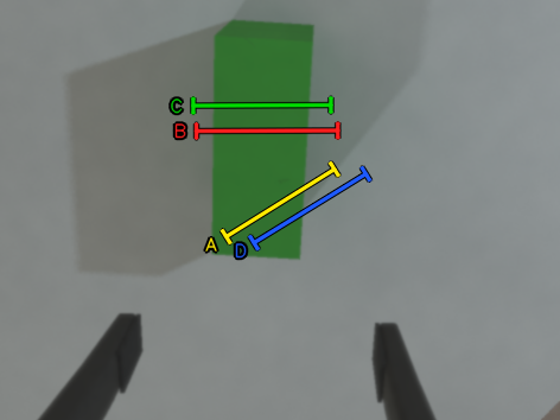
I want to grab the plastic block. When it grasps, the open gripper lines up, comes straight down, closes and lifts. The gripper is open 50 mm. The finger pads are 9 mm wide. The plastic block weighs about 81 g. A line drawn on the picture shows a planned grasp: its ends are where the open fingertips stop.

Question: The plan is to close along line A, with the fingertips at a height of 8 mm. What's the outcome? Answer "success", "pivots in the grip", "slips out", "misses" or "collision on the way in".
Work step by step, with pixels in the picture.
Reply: Open fingertips: (226, 236) and (334, 169)
Way in: clear.
The fingers overlap it by 34 mm from their tips.
They meet a corner or a slope.
That's too steep for friction to hold.
Answer: slips out
